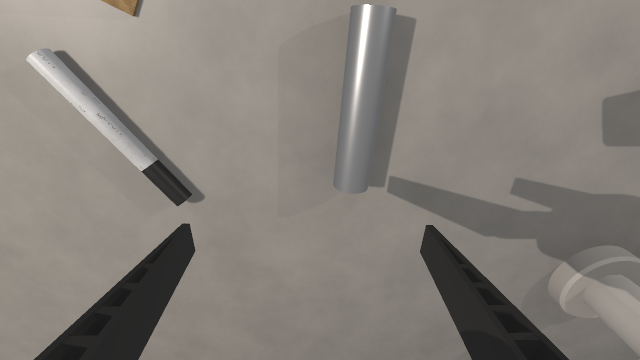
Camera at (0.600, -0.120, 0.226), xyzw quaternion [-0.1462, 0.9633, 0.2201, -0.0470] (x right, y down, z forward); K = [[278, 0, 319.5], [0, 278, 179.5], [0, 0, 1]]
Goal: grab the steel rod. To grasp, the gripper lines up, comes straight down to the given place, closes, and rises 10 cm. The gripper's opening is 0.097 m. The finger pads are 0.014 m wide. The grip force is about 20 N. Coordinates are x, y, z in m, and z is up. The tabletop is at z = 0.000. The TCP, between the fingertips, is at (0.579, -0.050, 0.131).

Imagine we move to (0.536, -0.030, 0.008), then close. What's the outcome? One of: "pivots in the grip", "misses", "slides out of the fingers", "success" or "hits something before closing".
pivots in the grip
